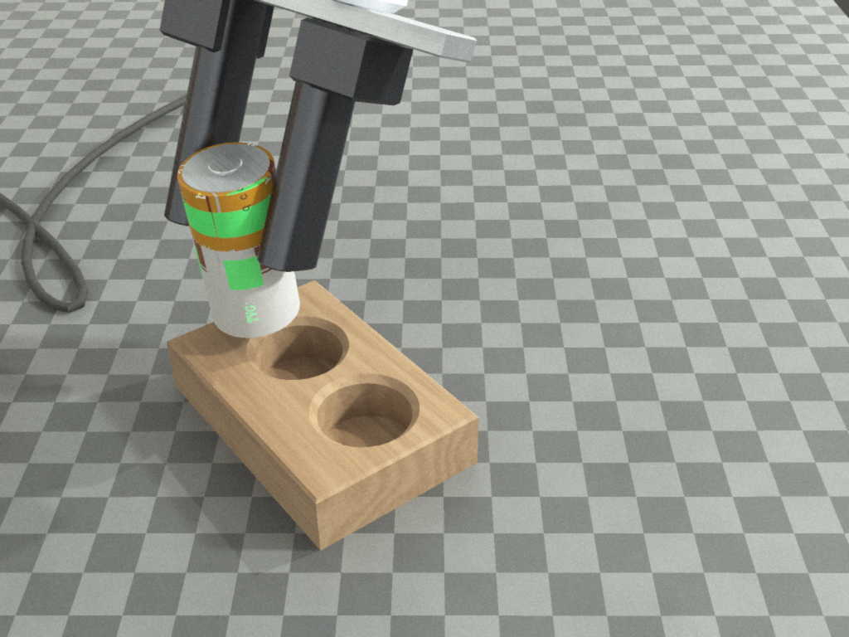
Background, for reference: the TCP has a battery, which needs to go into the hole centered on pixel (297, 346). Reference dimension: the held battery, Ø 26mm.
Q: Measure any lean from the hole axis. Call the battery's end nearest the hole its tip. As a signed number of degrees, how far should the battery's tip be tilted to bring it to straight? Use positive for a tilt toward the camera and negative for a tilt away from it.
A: +4°
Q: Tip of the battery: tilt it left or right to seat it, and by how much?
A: Left by 4°
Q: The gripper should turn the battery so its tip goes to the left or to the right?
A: So the tip goes to the left.
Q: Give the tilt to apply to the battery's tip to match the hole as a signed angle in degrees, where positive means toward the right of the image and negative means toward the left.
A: -4°
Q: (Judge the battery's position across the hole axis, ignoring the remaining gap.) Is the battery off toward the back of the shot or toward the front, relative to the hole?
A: Toward the back
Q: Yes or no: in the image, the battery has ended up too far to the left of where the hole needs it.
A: Yes
